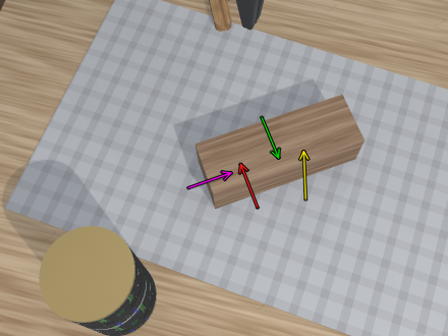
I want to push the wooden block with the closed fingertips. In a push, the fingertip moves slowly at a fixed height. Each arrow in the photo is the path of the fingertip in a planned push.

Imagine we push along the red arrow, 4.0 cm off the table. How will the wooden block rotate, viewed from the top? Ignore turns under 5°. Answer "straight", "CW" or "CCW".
CW

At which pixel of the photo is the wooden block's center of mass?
[278, 151]

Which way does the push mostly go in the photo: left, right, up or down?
up
